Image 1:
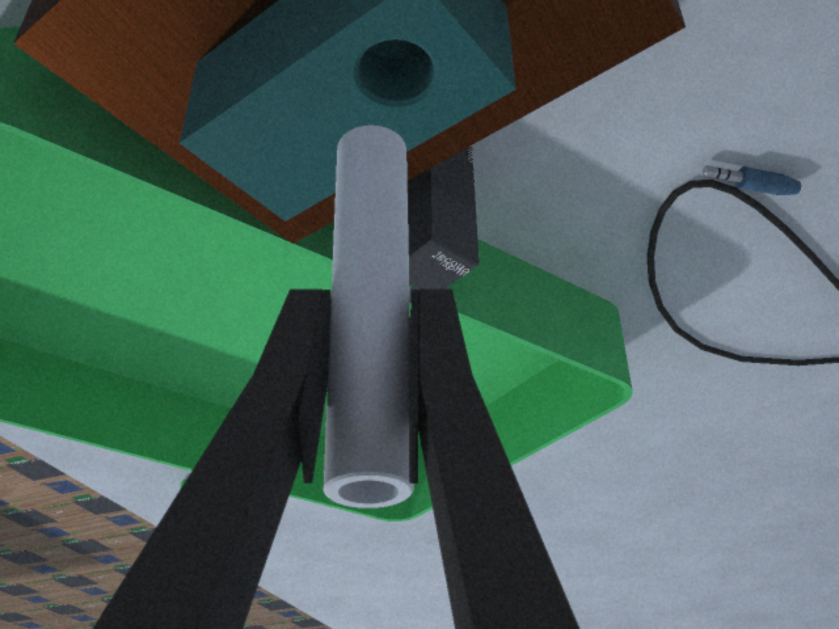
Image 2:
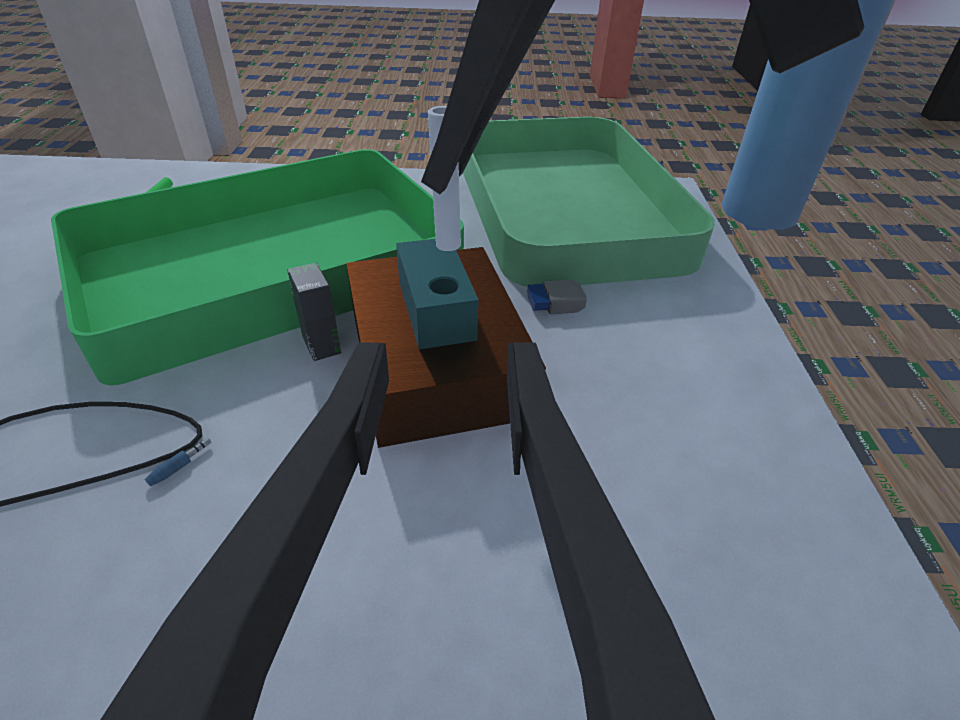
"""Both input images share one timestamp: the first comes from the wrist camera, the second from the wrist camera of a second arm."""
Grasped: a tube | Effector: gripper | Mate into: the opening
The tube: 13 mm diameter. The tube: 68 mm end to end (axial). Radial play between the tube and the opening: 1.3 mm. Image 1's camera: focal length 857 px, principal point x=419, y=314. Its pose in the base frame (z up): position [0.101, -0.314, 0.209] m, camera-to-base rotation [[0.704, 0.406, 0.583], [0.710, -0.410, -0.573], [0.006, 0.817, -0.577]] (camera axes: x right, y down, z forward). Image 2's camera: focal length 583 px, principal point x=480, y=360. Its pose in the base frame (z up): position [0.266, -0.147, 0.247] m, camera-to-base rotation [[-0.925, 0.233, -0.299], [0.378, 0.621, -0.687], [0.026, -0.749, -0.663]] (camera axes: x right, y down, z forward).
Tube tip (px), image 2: x=448, y=244
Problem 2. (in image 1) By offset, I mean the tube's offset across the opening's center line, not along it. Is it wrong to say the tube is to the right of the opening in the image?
Yes
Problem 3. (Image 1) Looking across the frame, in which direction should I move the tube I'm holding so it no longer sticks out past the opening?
To the right.
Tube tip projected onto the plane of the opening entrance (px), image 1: x=374, y=70
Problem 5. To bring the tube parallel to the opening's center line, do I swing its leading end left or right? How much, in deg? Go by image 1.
1 degree right
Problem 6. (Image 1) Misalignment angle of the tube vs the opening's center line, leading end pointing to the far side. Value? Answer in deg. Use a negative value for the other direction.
-1
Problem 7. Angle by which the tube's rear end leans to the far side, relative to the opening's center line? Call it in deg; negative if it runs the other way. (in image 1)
1
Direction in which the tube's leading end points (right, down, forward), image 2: [0.00, 0.74, 0.67]
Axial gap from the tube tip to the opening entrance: 23.0 mm
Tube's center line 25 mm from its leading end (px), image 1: x=370, y=256
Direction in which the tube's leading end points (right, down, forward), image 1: [-0.02, -0.83, 0.56]
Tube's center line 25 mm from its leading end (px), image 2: x=446, y=200
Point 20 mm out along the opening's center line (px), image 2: x=443, y=253
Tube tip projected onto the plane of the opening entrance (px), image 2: x=448, y=281
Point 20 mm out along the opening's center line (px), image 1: x=395, y=142
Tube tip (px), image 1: x=371, y=150
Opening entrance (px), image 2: x=444, y=285
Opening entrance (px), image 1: x=396, y=74
